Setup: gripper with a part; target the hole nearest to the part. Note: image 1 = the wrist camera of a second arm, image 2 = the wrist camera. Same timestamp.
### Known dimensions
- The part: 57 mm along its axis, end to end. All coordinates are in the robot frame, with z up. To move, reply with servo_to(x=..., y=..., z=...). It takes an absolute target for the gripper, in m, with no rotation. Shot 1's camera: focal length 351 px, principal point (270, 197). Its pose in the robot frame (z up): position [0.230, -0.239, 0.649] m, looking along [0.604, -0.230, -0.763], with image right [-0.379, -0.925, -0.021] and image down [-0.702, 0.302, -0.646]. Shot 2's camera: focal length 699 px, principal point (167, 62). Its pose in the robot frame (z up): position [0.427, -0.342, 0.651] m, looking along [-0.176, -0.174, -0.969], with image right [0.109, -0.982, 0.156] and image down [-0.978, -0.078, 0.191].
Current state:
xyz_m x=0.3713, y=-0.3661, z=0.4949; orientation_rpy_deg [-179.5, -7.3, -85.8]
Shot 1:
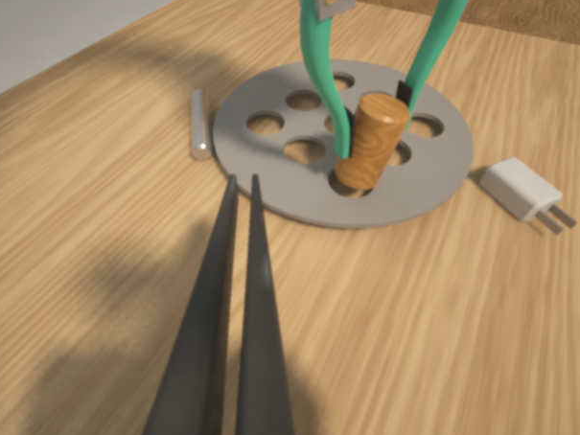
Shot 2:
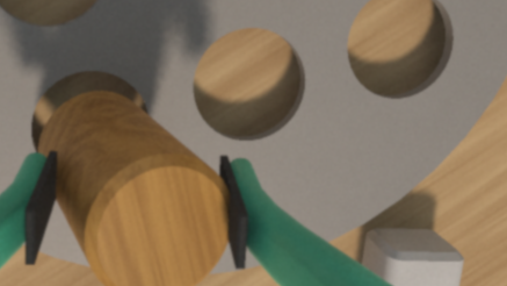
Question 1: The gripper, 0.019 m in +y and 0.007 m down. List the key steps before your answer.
Now at x=0.3713, y=-0.3661, z=0.4949
Move by x=0.0000, y=0.0190, z=-0.0070
x: 0.3713 + 0.0000 = 0.3713
y: -0.3661 + 0.0190 = -0.3471
z: 0.4949 - 0.0070 = 0.4879
Answer: servo_to(x=0.3713, y=-0.3471, z=0.4879)

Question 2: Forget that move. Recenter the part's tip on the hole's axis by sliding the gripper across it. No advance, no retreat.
servo_to(x=0.3739, y=-0.3653, z=0.4949)
